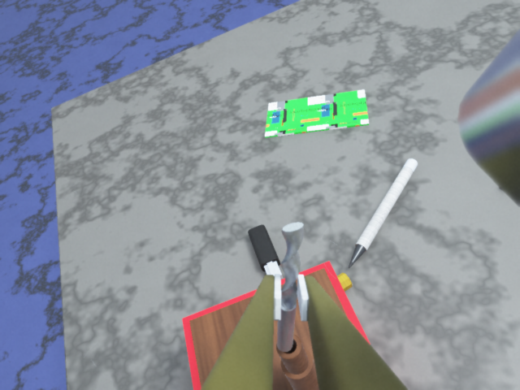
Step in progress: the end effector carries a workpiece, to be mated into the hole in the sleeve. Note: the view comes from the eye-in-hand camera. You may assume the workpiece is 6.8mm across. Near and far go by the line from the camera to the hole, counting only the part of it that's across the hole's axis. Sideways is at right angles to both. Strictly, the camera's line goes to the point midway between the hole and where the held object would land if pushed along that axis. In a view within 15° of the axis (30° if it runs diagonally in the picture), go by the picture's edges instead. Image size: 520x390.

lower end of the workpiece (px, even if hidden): (284, 345)
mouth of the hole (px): (288, 345)
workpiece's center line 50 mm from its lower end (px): (289, 278)
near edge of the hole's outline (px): (292, 352)
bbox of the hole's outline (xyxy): [280, 337, 296, 353]
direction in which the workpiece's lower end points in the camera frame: [0.00, 0.72, 0.70]
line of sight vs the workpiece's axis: 25.8 degrees
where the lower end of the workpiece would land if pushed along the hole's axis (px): (285, 347)
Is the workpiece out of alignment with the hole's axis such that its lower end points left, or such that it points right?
left
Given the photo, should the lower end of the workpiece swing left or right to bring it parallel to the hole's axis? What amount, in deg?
right, 13.6 degrees
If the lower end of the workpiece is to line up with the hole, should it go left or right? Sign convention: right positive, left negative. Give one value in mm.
+1.4
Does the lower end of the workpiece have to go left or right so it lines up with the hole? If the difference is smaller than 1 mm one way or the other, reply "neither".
right
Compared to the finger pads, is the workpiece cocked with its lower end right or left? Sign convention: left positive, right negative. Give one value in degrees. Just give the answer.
0.0
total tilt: 13.8 degrees
